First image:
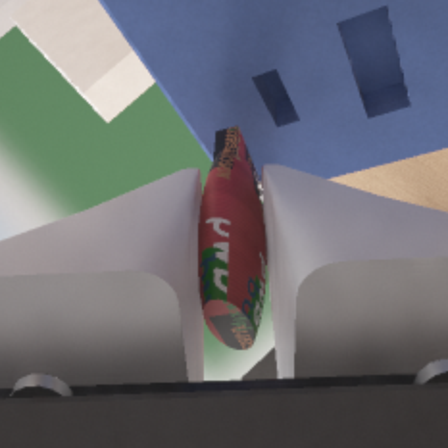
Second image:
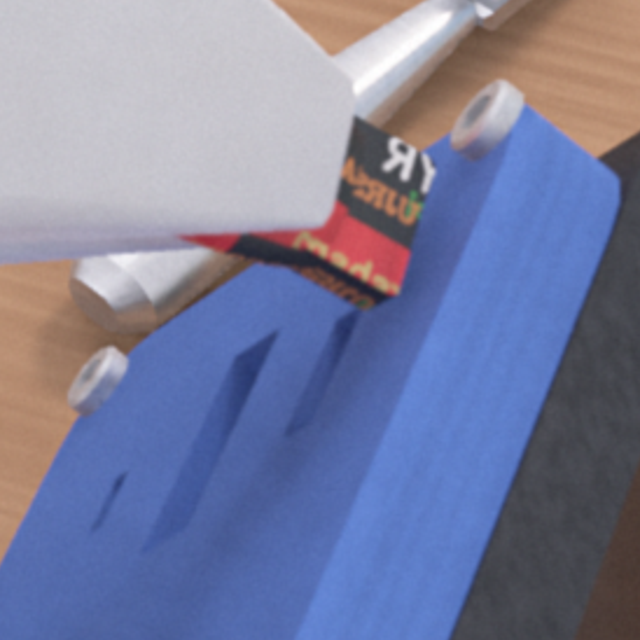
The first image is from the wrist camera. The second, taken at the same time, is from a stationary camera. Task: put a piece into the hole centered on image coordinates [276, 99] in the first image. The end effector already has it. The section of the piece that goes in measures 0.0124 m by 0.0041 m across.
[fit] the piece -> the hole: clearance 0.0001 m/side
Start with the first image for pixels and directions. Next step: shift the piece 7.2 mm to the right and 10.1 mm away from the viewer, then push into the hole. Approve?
Not yet. That move goes the wrong way. Swing the piece's rear end 9 degrees away from the viewer, pivoting on its tip. Roll it 5 degrees anticlockwise, as seen from its rear end. Shift the piece 7.2 mm to the right and 10.1 mm toward the viewer. Then slide it straight in.
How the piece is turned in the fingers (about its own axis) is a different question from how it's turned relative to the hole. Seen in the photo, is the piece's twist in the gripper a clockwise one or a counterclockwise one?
It's a counterclockwise twist.
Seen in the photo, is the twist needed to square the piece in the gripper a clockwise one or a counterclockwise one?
It's a clockwise twist.
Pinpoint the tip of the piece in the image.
(238, 152)
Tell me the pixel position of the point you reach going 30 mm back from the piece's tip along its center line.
(231, 286)
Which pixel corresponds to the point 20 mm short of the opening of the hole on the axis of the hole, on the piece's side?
(284, 193)
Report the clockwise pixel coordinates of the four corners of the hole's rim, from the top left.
(251, 77), (276, 68), (300, 120), (277, 127)
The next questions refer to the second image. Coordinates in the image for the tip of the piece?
(403, 237)
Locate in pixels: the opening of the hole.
(323, 370)
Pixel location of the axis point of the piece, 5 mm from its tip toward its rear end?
(349, 207)
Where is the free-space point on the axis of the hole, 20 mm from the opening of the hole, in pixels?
(123, 219)
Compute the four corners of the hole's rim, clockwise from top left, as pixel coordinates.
(336, 320), (366, 301), (311, 423), (280, 441)
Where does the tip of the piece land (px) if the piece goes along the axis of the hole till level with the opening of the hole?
(428, 256)
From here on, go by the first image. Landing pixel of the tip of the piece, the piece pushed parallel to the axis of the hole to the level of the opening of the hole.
(237, 142)
